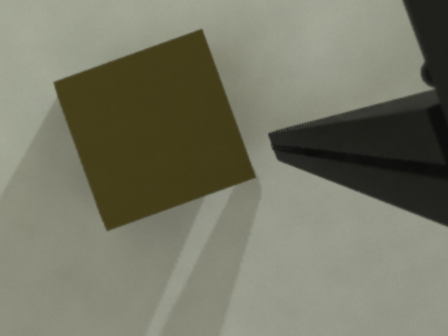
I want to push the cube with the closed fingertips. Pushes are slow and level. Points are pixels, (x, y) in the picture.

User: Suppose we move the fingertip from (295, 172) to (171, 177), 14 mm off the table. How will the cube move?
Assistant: It slides, and turns clockwise by about 25° (seen from above).

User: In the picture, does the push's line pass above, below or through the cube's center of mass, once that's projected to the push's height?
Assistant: Below it

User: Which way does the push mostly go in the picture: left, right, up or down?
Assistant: left
